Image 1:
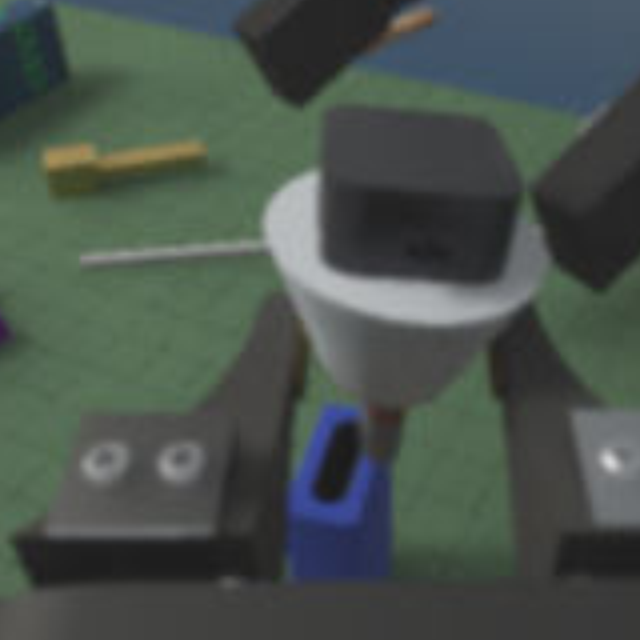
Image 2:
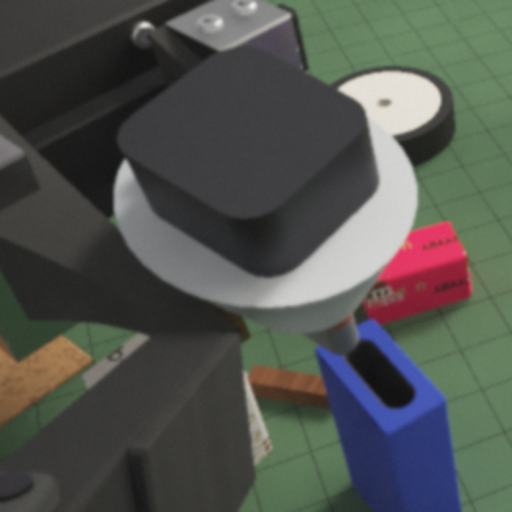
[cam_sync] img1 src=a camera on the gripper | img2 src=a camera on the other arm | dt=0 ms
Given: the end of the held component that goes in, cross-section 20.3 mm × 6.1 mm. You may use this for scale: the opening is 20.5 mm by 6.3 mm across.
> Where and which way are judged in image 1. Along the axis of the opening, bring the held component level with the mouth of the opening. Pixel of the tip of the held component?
(378, 486)
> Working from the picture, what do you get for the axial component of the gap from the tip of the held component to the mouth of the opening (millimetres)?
16 mm
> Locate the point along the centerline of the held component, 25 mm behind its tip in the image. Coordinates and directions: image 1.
(395, 303)
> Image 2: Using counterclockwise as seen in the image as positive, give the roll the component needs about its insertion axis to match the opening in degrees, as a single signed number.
-17
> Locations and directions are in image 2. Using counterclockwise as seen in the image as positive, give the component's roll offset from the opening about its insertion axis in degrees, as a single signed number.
17
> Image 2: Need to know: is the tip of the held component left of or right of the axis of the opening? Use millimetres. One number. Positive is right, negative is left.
-10
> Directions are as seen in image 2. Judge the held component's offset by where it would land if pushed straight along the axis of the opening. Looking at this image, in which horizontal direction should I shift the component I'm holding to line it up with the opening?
To the right.
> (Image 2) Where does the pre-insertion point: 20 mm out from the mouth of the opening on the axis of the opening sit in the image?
(363, 302)
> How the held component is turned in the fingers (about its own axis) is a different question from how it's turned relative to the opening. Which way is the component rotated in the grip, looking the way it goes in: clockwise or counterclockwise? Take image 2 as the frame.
counterclockwise
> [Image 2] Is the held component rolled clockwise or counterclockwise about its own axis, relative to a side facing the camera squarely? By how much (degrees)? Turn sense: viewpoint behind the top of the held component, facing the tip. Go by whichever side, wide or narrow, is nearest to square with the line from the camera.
Counterclockwise, 32 degrees
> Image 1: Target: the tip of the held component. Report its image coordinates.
(377, 426)
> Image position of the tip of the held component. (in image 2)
(314, 324)
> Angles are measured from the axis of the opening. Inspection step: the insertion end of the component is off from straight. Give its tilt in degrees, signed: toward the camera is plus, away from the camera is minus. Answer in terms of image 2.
-9°
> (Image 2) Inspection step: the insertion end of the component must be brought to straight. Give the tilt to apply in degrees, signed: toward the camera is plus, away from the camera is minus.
9°
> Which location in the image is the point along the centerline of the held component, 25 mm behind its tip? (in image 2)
(284, 240)
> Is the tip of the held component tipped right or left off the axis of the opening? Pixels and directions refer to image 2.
Right
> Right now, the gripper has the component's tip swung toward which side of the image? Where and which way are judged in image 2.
Right
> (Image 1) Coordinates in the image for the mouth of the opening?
(340, 459)
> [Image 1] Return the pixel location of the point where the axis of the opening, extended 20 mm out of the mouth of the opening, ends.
(336, 383)
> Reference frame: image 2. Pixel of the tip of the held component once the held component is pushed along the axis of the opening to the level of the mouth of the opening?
(329, 379)
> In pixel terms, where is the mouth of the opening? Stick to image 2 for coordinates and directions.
(378, 372)
